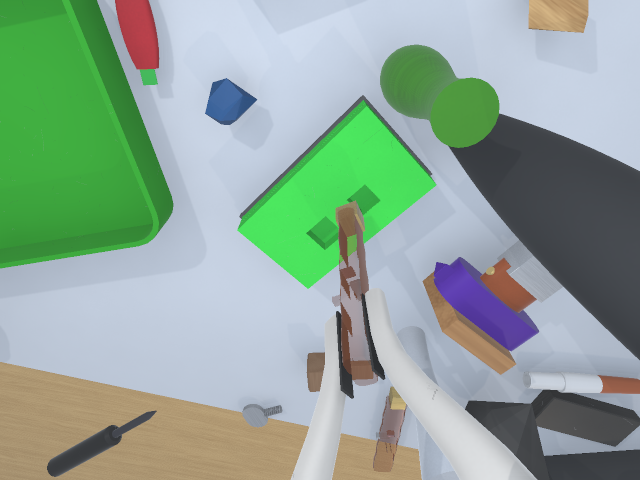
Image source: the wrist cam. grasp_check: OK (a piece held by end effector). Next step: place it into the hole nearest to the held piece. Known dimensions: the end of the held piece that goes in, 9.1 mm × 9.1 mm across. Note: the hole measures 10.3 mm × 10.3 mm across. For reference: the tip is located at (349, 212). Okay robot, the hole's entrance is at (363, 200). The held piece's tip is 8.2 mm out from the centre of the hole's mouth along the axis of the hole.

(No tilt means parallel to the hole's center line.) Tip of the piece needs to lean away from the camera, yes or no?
Yes
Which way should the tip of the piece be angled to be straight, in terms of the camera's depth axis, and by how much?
Away from the camera, 8°
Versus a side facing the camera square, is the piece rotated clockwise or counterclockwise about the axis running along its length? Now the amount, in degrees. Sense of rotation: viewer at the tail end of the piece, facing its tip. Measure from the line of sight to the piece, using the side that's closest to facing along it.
18° counterclockwise
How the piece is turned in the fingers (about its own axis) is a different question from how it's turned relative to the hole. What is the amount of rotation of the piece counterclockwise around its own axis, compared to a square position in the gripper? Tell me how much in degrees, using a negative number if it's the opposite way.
-18
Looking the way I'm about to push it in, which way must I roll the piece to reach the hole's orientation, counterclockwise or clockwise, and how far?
Counterclockwise, 20°.
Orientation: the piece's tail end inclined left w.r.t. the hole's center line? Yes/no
Yes
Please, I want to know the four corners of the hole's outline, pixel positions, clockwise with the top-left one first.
(347, 200), (364, 184), (380, 200), (362, 215)
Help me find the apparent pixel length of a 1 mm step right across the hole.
2.3
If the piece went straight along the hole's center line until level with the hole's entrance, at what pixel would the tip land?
(348, 204)
